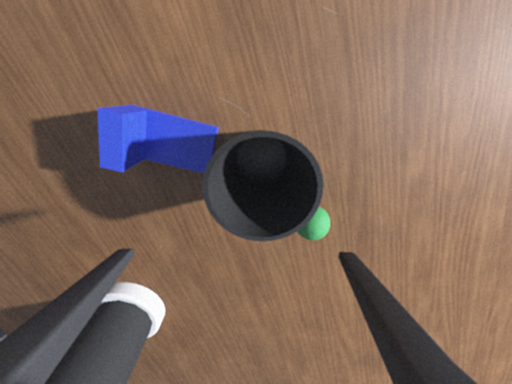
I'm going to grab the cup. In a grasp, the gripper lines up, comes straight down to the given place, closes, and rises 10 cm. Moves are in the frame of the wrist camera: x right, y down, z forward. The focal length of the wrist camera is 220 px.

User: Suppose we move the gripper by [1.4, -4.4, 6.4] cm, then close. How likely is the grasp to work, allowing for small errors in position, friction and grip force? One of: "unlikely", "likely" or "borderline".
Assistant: likely

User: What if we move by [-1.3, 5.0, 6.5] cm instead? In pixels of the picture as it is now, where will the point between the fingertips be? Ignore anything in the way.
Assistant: [226, 296]

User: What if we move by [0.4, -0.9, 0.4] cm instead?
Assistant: [244, 230]
